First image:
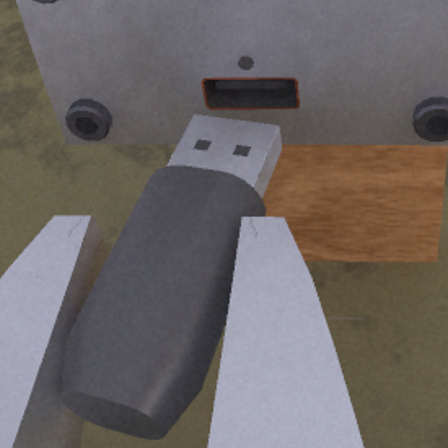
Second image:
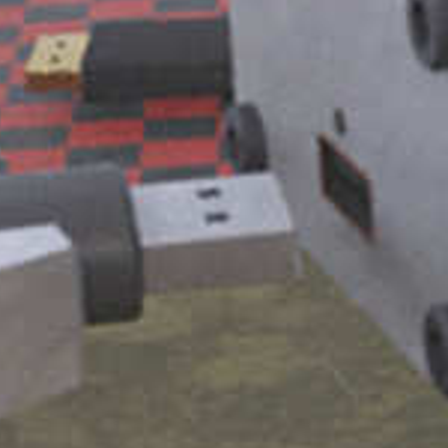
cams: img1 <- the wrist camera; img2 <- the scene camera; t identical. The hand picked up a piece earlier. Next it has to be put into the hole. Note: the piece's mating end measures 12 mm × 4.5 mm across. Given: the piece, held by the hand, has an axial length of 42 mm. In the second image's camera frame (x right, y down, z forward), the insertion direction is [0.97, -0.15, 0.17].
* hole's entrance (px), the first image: (250, 93)
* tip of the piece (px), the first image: (238, 131)
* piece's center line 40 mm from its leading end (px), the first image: (120, 395)
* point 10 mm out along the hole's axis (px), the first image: (239, 144)
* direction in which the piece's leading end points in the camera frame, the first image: [0.20, -0.71, 0.67]
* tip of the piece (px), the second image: (288, 225)
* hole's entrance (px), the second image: (345, 186)
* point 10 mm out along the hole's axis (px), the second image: (219, 206)
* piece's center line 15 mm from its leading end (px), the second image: (94, 244)
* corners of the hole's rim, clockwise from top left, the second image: (318, 133), (370, 181), (373, 242), (322, 191)
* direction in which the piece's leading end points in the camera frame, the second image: [0.99, -0.10, 0.01]
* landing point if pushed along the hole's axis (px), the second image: (341, 216)
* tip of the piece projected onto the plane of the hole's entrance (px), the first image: (242, 110)
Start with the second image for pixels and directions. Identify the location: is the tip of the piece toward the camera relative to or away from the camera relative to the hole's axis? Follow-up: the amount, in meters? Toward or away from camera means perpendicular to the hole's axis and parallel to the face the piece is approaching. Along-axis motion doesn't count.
away, 0.0024 m
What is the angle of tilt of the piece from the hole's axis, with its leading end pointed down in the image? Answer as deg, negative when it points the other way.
+3.5
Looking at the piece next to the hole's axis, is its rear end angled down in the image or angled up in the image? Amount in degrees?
up, 3.5°
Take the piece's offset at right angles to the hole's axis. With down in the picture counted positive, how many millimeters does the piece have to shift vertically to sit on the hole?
-2.2 mm
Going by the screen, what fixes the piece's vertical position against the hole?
Bring it higher
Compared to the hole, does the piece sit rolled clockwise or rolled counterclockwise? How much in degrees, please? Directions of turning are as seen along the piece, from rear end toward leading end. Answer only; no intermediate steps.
clockwise, 1.3°
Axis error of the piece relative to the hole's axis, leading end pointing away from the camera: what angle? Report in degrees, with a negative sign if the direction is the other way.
-9.1
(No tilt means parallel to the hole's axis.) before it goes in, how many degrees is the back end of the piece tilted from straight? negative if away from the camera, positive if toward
-9.1°
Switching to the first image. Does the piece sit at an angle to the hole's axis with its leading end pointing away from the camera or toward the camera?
toward
